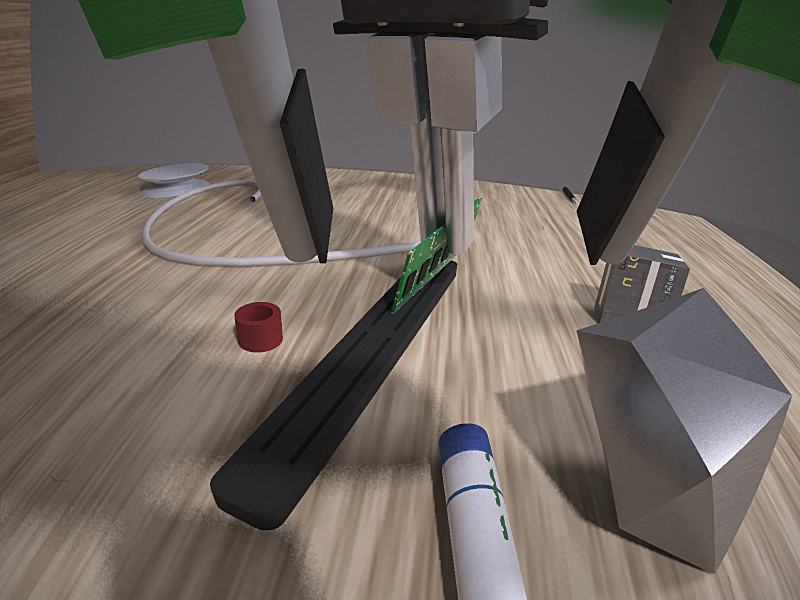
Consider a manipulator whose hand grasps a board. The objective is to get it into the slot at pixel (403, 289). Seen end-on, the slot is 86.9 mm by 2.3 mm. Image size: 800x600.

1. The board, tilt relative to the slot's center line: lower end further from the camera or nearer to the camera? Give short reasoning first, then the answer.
If it were straight, the board would be seen about 66° from end-on
It's seen about 53° from end-on
Its back end leans 66 - 53 = 13° nearer to the camera, so its lower end points further from the camera
So: further
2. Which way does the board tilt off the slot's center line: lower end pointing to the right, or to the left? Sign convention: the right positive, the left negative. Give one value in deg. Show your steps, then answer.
Lower end at [432, 276]
20 mm back along its center line: [441, 249]
If it were straight, that would be at [435, 244]
The difference has a component of 6.2 px to the right
At about 1.79 px/mm, that's 6.2 / 1.79 = 3.5 mm
Its back end leans asin(3.5 / 20) = 10° that way, so its lower end points to the left
So: -10
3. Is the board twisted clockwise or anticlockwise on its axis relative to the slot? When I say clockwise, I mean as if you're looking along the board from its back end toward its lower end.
clockwise
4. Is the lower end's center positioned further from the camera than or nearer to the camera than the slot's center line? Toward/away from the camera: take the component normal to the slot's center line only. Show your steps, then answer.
Lower end at [432, 276], slot at [403, 289]
Gap along the axis ≈ 6.0 mm
Pushed straight in, it lands at [431, 285]
Its miss has a component of 6.6 px further from the camera
Scale that way ≈ 0.75 px/mm
Offset = 6.6 / 0.75 = 8.8 mm
So: further
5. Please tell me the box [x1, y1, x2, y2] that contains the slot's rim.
[371, 264, 427, 324]
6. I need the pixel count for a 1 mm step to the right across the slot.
1.8
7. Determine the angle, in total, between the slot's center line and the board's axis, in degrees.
17°
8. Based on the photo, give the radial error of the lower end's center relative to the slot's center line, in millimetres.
18.0 mm
